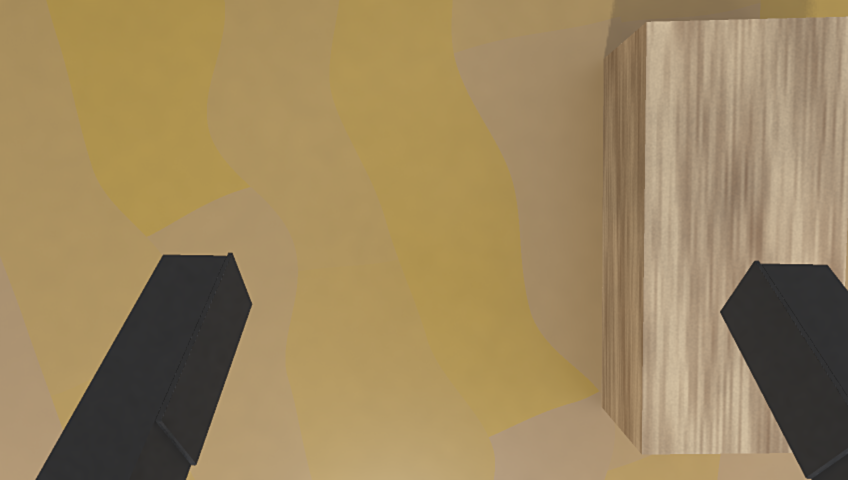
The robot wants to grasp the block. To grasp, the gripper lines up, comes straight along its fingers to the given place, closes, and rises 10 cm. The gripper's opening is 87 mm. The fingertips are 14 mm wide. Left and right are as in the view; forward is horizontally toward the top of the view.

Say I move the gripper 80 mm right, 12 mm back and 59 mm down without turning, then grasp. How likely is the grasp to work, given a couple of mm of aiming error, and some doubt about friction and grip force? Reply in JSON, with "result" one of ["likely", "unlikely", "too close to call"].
{"result": "likely"}

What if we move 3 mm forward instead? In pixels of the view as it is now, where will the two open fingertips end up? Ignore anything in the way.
(243, 265) and (736, 272)

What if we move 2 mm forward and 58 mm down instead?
(318, 242) and (613, 246)

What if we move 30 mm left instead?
(76, 278) and (562, 286)
